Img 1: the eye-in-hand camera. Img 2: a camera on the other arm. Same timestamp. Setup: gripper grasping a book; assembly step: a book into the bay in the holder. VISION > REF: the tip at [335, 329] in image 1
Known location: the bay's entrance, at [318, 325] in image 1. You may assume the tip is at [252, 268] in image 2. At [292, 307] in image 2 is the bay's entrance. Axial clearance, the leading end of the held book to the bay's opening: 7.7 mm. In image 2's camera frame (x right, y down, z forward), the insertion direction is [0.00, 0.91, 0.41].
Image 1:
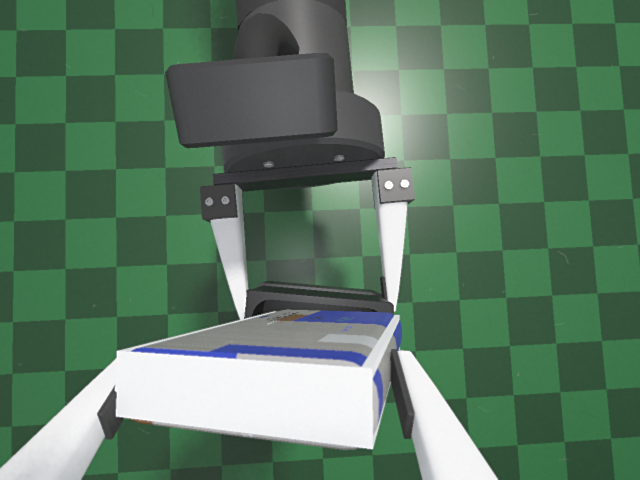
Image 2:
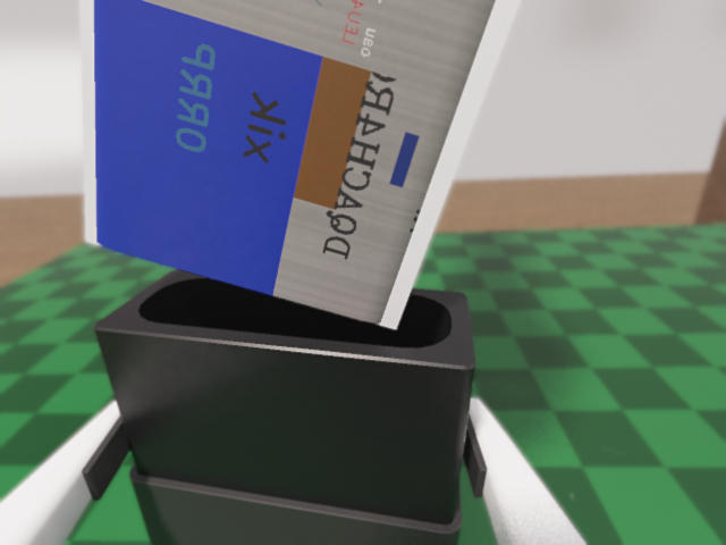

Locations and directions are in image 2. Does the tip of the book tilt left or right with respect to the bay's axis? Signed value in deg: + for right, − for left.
-14.2

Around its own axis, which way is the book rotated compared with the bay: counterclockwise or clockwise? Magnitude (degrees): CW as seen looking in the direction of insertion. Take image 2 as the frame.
Counterclockwise, 5.1 degrees

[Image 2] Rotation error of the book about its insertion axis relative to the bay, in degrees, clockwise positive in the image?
-5.1

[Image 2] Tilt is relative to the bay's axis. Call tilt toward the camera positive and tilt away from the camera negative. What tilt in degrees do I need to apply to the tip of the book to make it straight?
+6.1°

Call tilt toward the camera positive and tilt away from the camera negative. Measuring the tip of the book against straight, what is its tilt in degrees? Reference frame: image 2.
-6.1°

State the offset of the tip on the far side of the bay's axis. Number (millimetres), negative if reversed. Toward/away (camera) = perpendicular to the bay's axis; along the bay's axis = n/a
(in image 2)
2.5

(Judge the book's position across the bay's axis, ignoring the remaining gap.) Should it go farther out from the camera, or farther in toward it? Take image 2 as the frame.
Farther in toward the camera, 2.5 mm.

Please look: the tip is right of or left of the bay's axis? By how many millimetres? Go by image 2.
Left, 6.7 mm

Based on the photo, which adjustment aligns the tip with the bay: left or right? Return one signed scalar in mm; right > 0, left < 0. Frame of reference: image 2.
6.7

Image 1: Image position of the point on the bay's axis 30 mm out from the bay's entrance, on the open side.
[317, 339]

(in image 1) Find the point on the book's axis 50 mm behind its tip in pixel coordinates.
[296, 353]

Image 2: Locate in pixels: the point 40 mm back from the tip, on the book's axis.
[295, 27]

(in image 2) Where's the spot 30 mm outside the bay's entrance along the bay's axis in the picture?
[281, 144]

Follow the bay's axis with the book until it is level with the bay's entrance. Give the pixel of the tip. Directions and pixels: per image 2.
[256, 305]

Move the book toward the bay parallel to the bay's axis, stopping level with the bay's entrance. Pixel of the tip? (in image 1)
[334, 326]

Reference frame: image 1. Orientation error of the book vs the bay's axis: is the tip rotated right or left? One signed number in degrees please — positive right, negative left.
15.4

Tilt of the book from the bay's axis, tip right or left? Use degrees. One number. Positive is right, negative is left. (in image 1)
15.4
